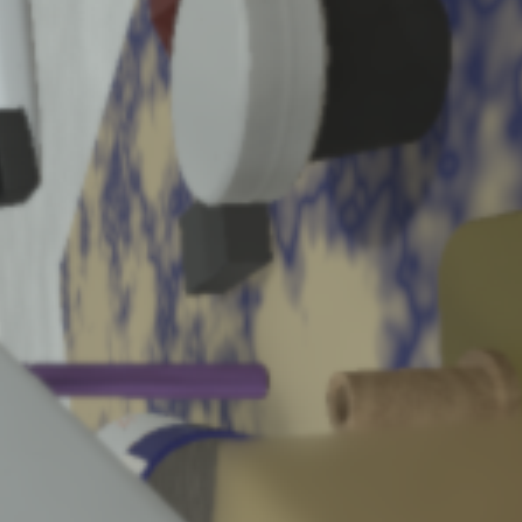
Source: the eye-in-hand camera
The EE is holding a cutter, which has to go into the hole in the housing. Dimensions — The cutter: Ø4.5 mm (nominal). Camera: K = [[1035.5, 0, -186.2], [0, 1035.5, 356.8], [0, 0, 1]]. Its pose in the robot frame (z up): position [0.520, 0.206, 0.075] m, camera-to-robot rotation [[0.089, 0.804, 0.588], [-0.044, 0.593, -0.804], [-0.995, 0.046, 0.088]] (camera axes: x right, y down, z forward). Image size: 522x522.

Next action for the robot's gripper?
Swing the cutter's back end 3° down in the image and 7° closer to the camera, pivoting on its leading end. Move the cutter 3.2 mm down in the image and 6.4 mm farther from the camera. Then push it straight in.
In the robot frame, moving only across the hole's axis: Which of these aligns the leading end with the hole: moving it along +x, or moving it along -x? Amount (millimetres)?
+x, 6.5 mm
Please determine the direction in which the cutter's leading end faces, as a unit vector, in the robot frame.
[-0.04, 0.13, -0.99]
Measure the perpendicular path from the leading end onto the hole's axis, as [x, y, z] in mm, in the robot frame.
[6.5, -2.9, 0.0]
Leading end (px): (266, 381)
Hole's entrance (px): (339, 404)
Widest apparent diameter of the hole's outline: 38 px
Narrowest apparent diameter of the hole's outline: 15 px
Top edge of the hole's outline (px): (338, 385)
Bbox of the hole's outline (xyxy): [332, 385, 347, 423]
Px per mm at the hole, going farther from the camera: 3.3
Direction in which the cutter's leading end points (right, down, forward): [0.98, 0.00, -0.22]
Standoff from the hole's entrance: 10.9 mm
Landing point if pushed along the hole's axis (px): (360, 377)
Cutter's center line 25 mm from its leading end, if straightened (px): (55, 390)
